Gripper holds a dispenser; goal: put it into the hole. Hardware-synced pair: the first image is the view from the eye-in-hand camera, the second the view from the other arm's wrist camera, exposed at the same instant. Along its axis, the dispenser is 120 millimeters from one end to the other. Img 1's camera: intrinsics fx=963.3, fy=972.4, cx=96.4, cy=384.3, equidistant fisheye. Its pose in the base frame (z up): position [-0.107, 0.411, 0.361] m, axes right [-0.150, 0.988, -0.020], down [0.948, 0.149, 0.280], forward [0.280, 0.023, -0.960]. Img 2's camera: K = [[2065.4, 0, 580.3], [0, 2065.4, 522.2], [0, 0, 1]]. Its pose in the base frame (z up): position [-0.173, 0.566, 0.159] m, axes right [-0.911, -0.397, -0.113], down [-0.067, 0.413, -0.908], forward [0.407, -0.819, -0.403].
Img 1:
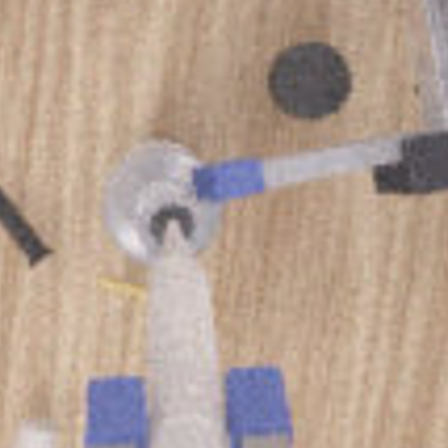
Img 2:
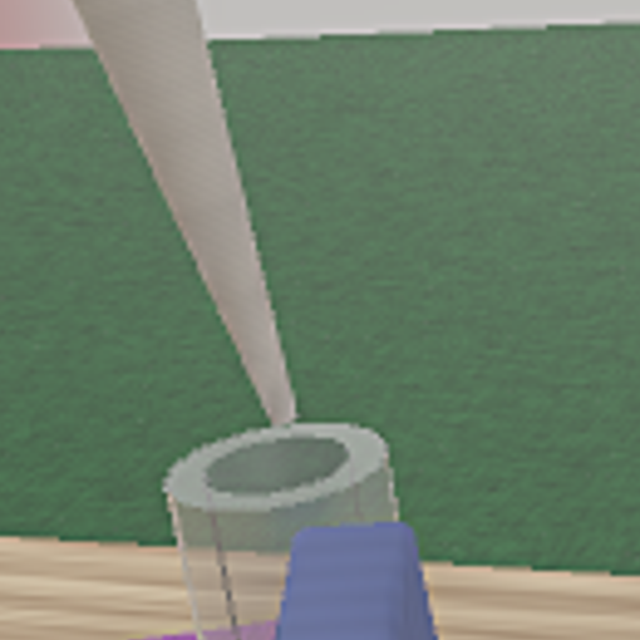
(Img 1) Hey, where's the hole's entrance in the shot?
(172, 226)

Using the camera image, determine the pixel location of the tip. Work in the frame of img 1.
(172, 222)

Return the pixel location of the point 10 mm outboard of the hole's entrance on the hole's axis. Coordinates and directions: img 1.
(174, 230)

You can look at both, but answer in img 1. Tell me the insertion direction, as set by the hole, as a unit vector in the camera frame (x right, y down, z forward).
[0.02, -0.28, 0.96]

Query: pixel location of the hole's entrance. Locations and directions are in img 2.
(276, 464)

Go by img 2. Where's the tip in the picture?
(285, 420)

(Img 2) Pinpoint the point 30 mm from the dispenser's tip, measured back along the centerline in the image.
(161, 71)

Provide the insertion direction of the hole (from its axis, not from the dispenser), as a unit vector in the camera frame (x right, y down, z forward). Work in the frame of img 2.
[0.11, 0.91, 0.40]

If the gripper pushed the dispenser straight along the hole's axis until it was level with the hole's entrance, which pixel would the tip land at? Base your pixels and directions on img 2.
(293, 464)

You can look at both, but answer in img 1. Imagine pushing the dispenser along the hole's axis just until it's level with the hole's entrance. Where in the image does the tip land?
(171, 220)

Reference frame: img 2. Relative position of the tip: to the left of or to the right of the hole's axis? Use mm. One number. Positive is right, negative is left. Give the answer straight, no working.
1.4

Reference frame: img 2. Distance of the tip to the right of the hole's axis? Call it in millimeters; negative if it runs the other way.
1.4

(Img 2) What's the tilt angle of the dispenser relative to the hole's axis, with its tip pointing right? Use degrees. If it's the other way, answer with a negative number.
9

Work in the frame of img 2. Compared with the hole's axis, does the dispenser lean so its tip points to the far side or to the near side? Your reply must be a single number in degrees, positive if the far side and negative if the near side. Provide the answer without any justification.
-6

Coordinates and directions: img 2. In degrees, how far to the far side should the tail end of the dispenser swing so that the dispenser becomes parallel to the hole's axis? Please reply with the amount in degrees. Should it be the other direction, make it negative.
-6

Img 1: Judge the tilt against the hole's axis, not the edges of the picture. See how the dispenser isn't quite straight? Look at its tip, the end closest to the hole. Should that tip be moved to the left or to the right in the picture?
Left
